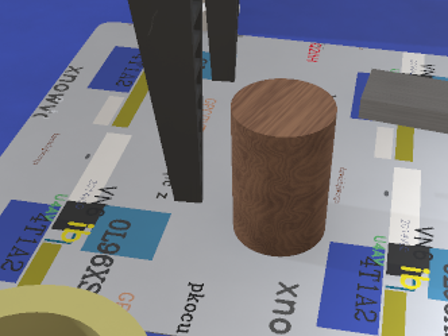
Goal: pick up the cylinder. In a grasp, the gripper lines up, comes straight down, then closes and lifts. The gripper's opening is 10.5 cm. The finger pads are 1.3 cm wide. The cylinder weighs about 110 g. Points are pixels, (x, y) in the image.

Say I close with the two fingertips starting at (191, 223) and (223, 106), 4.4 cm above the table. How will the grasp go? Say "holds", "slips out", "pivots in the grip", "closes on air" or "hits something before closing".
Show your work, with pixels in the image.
Way in: clear.
Between the pads: nothing. They close 0.6 cm to the side of it.
Answer: closes on air
